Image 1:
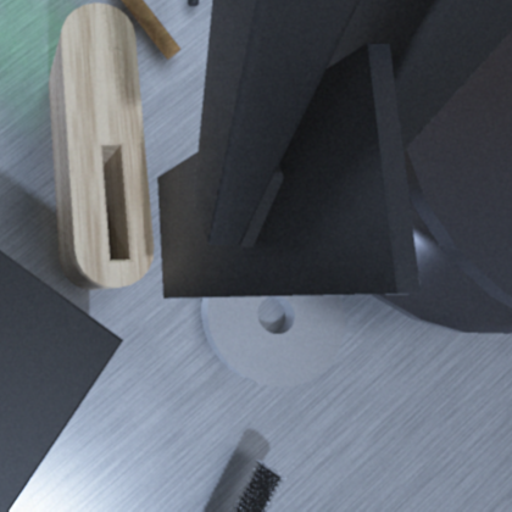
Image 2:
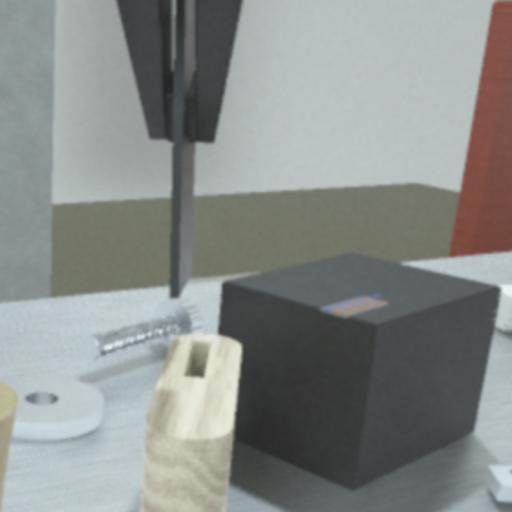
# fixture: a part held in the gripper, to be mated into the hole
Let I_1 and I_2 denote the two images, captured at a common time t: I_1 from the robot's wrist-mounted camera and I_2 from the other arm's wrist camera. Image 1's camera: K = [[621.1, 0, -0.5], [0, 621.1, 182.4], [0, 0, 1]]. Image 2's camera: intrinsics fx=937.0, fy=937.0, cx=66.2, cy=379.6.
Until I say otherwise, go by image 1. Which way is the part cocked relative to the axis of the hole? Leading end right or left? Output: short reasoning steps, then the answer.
Leading end at [165, 236]
50 mm back along its center line: [290, 196]
If it were straight, that would be at [274, 196]
The difference has a component of 16.5 px right
At about 7.75 px/mm, that's 16.5 / 7.75 = 2.1 mm
Its back end leans asin(2.1 / 50) = 2° that way, so its leading end points left
Answer: left
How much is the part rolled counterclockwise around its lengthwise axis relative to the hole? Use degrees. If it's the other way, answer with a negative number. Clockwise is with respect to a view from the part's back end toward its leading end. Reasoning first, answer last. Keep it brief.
Across its leading end, its midline runs from [162, 177] to [168, 298]
Matched to the hole, that would run from [159, 177] to [171, 298]
So it's rolled about 2° clockwise
Answer: -2
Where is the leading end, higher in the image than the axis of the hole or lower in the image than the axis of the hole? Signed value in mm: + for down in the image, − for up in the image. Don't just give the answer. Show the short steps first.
Leading end at [165, 236], hole at [115, 201]
Gap along the axis ≈ 15.3 mm
Pushed straight in, it lands at [146, 243]
Its miss has a component of 42.6 px down in the image
Scale that way ≈ 4.28 px/mm
Offset = 42.6 / 4.28 = 10.0 mm
Answer: +10.0
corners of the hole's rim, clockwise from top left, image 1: [101, 144], [121, 144], [130, 259], [110, 260]
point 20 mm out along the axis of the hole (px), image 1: [135, 185]
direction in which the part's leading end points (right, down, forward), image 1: [-0.06, 0.19, 0.98]
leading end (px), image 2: [180, 286]
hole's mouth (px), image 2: [198, 357]
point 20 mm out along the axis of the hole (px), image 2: [204, 280]
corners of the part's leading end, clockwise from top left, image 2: [182, 274], [191, 274], [178, 299], [169, 299]
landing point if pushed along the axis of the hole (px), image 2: [176, 343]
